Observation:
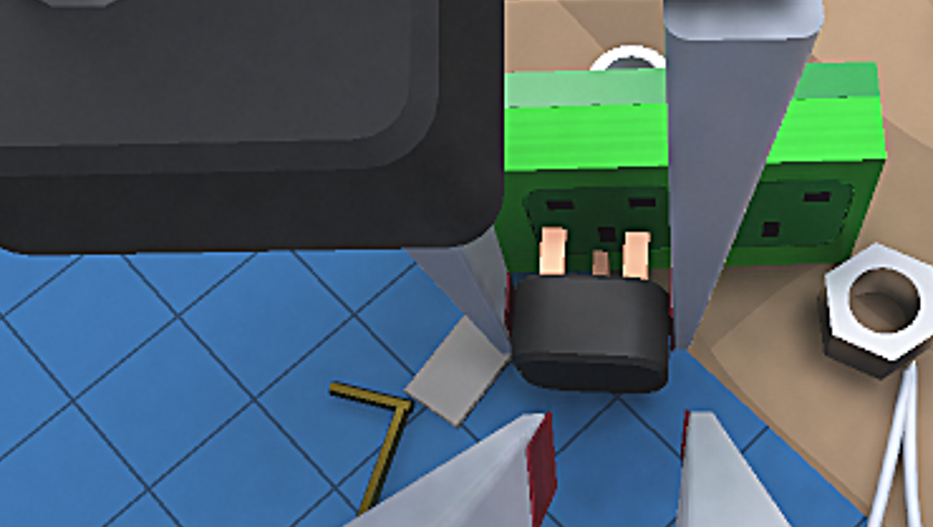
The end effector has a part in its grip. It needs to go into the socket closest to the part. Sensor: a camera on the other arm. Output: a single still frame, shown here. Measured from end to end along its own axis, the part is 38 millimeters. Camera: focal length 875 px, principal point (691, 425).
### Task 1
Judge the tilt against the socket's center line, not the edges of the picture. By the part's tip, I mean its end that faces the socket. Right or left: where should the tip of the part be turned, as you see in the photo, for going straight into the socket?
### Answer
left
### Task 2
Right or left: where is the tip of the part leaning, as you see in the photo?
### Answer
right
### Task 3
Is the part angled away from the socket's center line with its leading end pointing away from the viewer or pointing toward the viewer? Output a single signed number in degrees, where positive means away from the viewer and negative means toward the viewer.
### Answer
-6
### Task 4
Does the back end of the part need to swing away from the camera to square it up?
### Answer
No
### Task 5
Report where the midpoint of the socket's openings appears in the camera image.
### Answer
(604, 221)
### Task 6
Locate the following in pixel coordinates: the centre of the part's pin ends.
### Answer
(600, 245)
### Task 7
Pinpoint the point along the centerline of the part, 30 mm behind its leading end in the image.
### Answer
(593, 349)
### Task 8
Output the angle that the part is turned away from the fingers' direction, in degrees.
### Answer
103°
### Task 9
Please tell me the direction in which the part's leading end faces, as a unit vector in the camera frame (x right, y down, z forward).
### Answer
[0.04, -0.98, 0.18]
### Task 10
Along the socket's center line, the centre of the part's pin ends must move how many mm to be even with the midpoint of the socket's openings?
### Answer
6.5 mm
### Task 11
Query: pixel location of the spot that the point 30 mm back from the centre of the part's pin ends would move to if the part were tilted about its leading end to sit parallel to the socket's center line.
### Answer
(600, 345)
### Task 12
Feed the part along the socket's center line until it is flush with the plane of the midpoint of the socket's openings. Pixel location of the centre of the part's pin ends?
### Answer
(600, 224)
